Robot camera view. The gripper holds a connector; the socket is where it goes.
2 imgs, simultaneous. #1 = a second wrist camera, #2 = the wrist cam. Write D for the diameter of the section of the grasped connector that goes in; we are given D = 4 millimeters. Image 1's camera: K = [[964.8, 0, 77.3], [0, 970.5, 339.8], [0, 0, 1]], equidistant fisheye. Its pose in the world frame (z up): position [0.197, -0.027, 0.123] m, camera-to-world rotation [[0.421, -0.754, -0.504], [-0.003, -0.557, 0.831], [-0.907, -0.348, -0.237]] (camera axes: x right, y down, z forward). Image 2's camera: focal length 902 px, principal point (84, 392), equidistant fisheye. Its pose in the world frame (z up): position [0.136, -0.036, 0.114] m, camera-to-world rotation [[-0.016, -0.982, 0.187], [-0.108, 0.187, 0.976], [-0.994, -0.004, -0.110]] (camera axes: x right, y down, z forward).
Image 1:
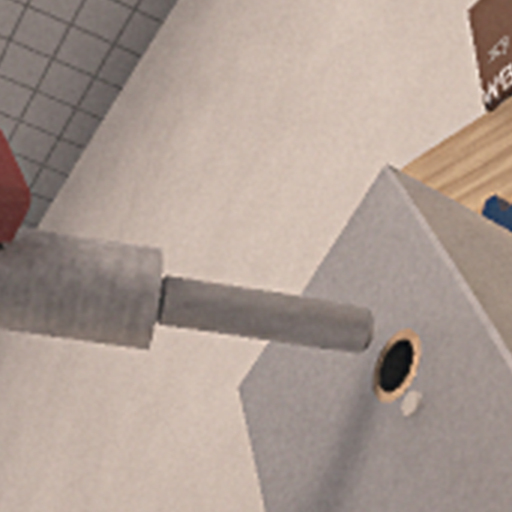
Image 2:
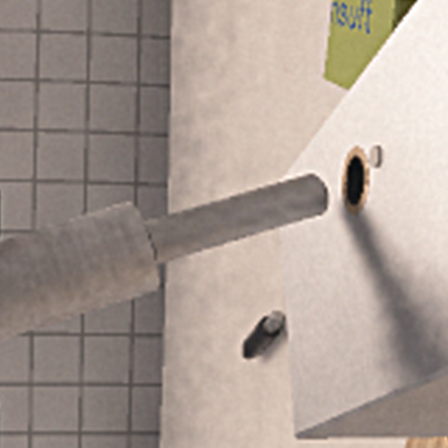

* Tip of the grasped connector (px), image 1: (368, 331)
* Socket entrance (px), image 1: (396, 365)
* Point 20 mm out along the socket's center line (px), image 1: (180, 272)
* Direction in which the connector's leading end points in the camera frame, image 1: [0.99, 0.14, 0.00]
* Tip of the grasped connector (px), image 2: (322, 192)
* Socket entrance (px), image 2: (355, 180)
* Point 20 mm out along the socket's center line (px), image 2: (137, 167)
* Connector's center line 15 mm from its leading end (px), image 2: (173, 236)
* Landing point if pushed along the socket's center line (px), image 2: (340, 193)
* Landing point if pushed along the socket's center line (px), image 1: (386, 339)
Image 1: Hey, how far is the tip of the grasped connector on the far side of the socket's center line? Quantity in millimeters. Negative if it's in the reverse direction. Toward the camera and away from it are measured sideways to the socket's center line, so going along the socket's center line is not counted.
3.2
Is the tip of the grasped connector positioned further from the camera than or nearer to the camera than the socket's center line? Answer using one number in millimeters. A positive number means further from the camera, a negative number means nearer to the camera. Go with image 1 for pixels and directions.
3.2
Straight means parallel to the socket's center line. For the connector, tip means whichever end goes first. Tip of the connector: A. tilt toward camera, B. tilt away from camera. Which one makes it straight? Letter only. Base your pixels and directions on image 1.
B
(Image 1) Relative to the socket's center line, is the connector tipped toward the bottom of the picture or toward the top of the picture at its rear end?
Down
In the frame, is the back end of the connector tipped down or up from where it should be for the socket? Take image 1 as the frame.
down
